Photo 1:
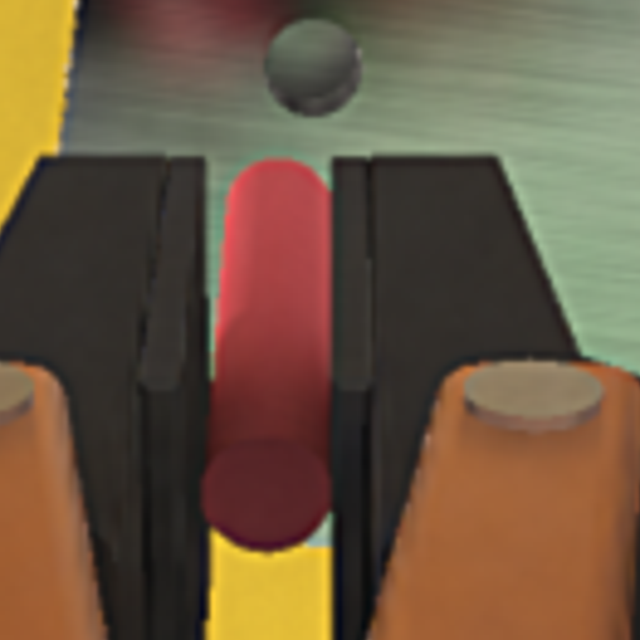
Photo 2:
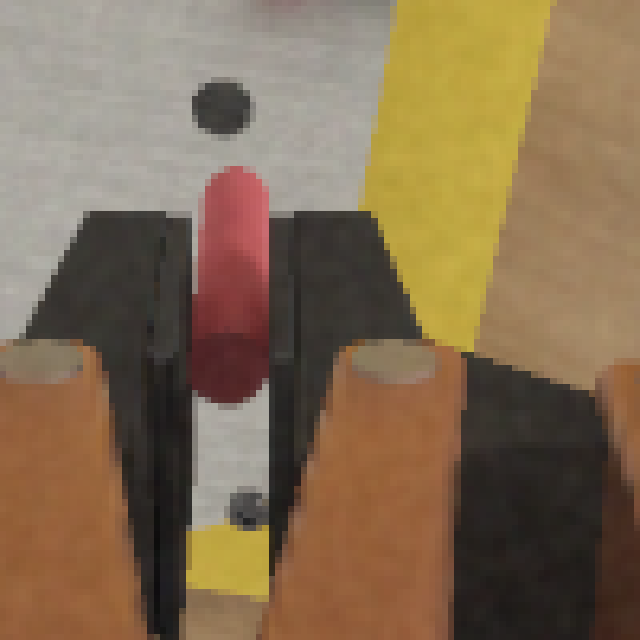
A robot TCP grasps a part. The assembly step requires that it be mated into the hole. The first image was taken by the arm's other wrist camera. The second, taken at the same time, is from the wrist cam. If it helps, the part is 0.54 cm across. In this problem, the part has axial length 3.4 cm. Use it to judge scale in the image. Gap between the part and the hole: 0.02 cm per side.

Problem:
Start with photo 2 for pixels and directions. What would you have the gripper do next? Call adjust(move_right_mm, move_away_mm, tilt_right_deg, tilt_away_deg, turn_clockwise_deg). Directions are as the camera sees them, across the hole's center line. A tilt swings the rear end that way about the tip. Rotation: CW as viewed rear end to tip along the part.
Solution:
adjust(-2.8, 2.9, -3, 7, 0)

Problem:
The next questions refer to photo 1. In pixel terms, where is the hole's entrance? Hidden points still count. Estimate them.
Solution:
(313, 68)

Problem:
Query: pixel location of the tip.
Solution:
(279, 207)

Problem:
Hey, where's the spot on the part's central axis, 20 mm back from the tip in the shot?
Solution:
(272, 363)

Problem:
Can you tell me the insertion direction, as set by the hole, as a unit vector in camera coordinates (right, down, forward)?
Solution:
[-0.07, -0.30, 0.95]

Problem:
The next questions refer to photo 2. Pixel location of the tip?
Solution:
(236, 198)

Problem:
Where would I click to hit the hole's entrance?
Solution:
(222, 108)

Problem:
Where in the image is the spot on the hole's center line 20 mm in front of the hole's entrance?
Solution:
(200, 202)

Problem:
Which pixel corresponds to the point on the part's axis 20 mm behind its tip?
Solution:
(231, 290)

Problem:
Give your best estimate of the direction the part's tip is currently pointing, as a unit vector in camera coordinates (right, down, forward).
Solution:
[0.00, -0.40, 0.92]

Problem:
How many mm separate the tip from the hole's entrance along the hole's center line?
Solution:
23.7 mm

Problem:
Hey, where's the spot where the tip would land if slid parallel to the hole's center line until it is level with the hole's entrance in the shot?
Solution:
(258, 87)

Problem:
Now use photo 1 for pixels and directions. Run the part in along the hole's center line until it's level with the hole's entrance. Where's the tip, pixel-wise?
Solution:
(256, 106)

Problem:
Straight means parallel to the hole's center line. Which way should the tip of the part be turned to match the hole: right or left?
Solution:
Left

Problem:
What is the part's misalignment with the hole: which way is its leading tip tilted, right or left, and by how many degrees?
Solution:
Right, 4 degrees
